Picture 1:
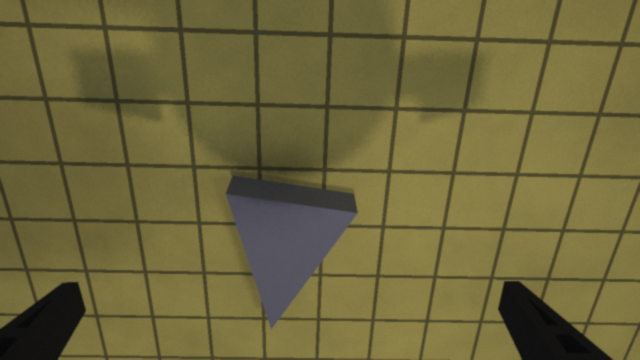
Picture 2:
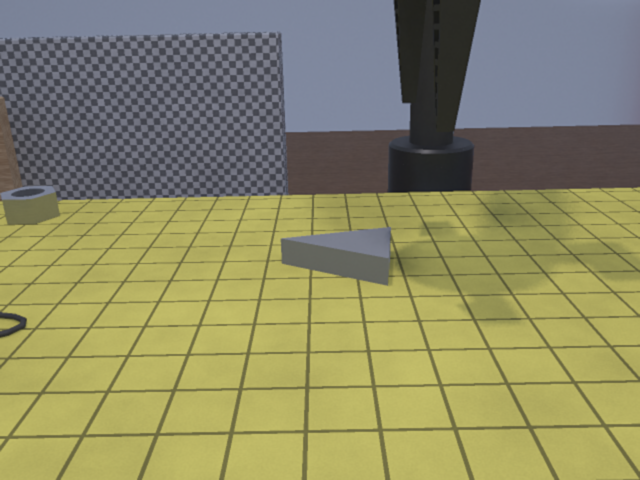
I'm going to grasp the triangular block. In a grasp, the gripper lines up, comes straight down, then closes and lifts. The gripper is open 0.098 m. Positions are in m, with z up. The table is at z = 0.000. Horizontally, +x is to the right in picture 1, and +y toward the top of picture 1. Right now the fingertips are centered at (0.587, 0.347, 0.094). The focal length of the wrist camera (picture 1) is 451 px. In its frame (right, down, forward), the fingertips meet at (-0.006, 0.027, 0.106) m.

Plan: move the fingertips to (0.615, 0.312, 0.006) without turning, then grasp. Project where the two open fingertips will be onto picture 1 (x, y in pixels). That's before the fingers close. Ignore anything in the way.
(257, 227) and (476, 227)

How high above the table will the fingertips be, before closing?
0.006 m

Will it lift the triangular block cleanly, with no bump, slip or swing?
No.

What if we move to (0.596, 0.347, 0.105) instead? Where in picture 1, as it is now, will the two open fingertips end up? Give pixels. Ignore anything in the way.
(103, 332) and (565, 329)

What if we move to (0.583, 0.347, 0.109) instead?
(29, 348) and (512, 346)

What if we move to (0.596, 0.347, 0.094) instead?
(122, 296) and (539, 294)
